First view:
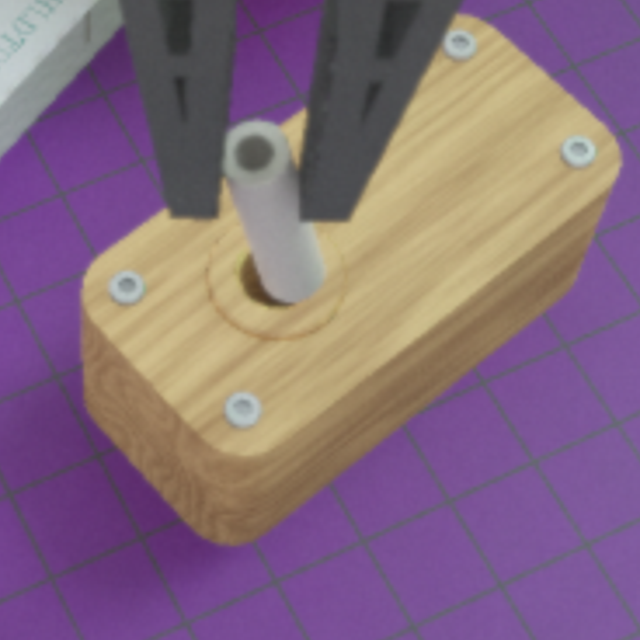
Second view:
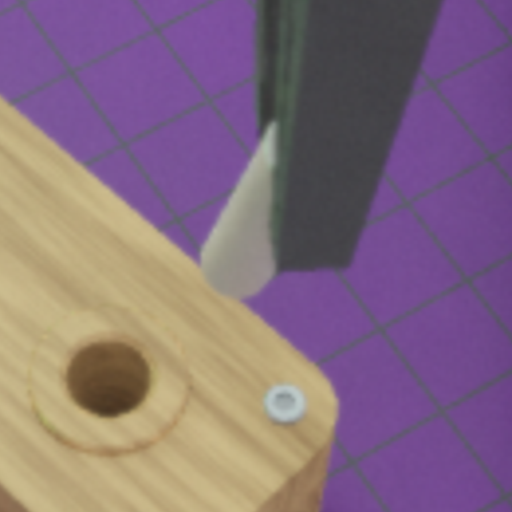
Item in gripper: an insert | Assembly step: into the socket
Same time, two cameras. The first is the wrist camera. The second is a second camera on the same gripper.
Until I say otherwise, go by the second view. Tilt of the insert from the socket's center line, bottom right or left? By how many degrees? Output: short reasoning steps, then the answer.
Bottom at (235, 264)
10 mm back along its center line: (257, 228)
If it were straight, that would be at (240, 208)
The difference has a component of 17.2 px right
At about 11.51 px/mm, that's 17.2 / 11.51 = 1.5 mm
Its rear end leans asin(1.5 / 10) = 9° that way, so its bottom points left
Answer: Left, 9°

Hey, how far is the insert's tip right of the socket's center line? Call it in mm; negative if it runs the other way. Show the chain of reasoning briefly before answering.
Bottom at (235, 264), socket at (108, 375)
Gap along the axis ≈ 21.1 mm
Pushed straight in, it lands at (226, 368)
Its miss has a component of 117.6 px right
Scale that way ≈ 10.2 px/mm
Offset = 117.6 / 10.2 = 11.5 mm
Answer: 11.5

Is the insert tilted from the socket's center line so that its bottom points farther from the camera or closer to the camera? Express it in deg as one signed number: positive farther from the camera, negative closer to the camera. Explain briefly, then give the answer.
Bottom at (235, 264)
10 mm back along its center line: (257, 228)
If it were straight, that would be at (240, 208)
The difference has a component of 18.1 px closer to the camera
At about 9.92 px/mm, that's 18.1 / 9.92 = 1.8 mm
Its rear end leans asin(1.8 / 10) = 10° that way, so its bottom points farther from the camera
Answer: 10

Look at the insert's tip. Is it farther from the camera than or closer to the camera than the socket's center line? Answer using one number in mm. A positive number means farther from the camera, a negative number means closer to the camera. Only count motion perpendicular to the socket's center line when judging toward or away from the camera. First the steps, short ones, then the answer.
The second view: bottom at (235, 264), socket at (108, 375)
The first view: bottom at (293, 272), socket at (276, 272)
Let g be the gap along the axis, d the offset away from the second view's camera, and s the offset to the right in the second view
s ≈ 11.5 mm
In the second view it looks 10.0 mm out along the axis: 0.45 g + 0.89 d - 0.05 s = 10.0
In the first view it looks 1.6 mm across the axis (right is positive): 1.0 d + 0.03 s = 1.6
Solving: g = 21.0 mm, d = 1.3 mm
Answer: 1.3
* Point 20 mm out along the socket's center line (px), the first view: (290, 181)
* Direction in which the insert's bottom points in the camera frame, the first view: [0.22, 0.39, 0.89]
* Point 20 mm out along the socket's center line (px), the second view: (108, 277)
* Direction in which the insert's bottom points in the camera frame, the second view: [-0.13, 0.33, 0.93]
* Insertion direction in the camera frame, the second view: [0.01, 0.51, 0.86]
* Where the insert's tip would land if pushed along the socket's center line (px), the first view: (278, 364)
